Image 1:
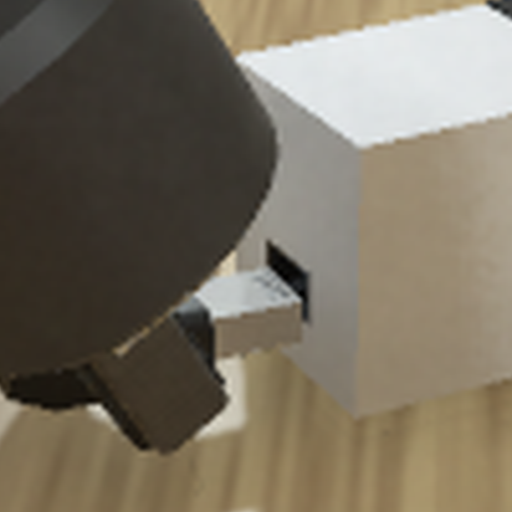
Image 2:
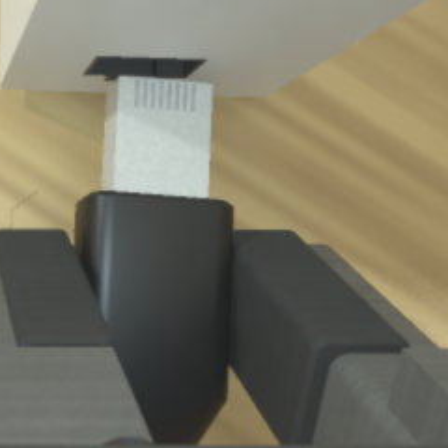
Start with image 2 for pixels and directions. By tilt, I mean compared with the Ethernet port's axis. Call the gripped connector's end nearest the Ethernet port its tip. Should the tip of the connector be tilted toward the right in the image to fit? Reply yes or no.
no
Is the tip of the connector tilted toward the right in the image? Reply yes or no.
yes
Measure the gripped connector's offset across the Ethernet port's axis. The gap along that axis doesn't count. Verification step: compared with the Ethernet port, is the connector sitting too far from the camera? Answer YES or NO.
YES
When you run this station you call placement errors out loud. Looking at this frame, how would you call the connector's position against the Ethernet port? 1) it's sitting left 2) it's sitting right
2
